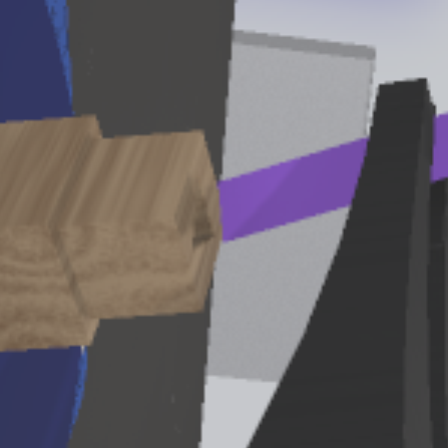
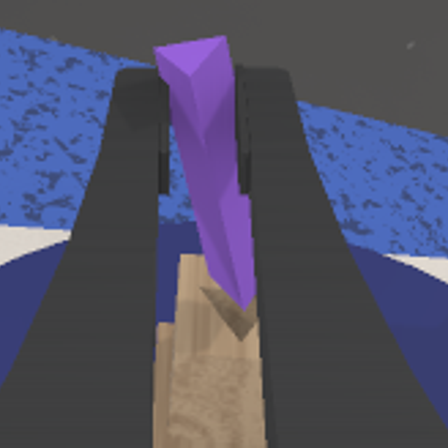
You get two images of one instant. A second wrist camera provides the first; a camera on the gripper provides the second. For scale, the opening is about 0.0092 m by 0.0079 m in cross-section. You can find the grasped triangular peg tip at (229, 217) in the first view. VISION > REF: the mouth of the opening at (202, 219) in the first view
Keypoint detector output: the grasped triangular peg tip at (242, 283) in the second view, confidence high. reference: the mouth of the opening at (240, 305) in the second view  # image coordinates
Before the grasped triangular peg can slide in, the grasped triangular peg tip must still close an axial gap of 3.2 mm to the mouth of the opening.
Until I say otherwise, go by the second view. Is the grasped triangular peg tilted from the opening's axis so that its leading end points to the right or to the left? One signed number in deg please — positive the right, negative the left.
15

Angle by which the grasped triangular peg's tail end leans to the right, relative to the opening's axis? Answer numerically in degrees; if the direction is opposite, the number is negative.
-15

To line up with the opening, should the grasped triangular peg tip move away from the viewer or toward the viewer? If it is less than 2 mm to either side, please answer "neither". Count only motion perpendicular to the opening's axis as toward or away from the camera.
neither

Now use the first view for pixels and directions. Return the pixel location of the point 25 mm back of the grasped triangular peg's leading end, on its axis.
(429, 157)

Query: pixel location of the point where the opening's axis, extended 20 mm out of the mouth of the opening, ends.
(373, 206)

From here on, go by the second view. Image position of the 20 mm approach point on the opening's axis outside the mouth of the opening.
(256, 160)

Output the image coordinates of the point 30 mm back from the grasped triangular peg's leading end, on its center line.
(190, 56)

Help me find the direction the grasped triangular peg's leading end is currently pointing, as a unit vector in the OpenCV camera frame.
[0.19, 0.88, 0.44]

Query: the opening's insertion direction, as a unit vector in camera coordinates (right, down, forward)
[-0.07, 0.89, 0.45]

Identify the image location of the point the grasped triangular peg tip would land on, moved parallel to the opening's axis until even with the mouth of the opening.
(239, 305)

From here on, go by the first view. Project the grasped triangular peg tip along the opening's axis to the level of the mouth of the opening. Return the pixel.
(202, 219)

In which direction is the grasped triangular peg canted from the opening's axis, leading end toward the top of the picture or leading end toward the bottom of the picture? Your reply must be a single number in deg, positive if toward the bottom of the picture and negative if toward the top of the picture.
11

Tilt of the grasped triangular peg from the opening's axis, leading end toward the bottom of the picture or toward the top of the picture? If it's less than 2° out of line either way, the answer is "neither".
Down
